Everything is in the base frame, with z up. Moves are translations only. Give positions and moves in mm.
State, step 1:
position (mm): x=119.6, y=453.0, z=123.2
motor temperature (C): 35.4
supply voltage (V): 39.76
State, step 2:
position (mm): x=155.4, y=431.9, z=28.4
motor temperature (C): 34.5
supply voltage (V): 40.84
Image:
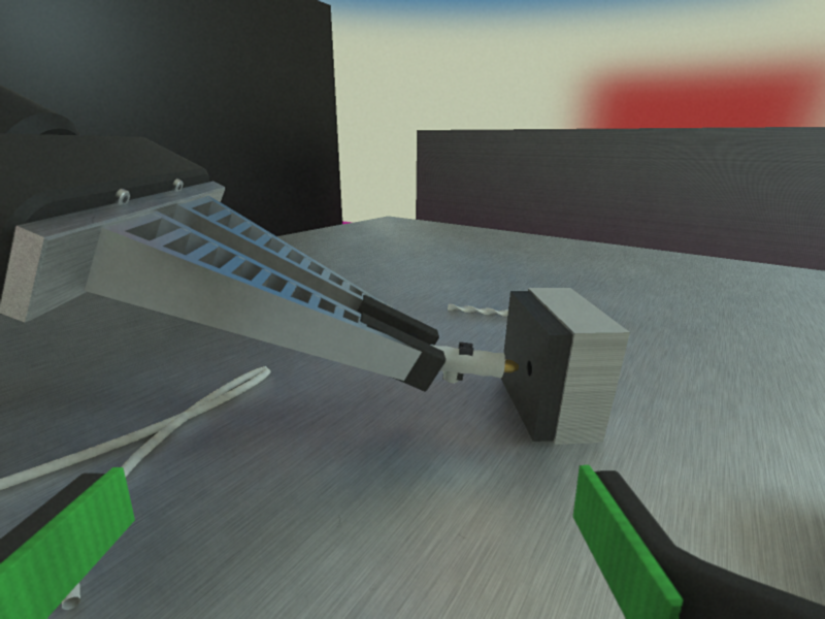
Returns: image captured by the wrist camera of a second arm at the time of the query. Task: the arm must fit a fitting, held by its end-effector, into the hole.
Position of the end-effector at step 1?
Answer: x=119.6, y=453.0, z=123.2
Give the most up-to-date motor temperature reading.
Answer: 34.5 C
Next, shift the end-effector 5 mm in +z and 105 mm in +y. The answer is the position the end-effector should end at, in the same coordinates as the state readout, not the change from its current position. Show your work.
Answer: Now at x=155.4, y=431.9, z=28.4
Move by x=0.0, y=105.0, z=5.0
x: 155.4 + 0.0 = 155.4
y: 431.9 + 105.0 = 536.9
z: 28.4 + 5.0 = 33.4
Final answer: x=155.4, y=536.9, z=33.4
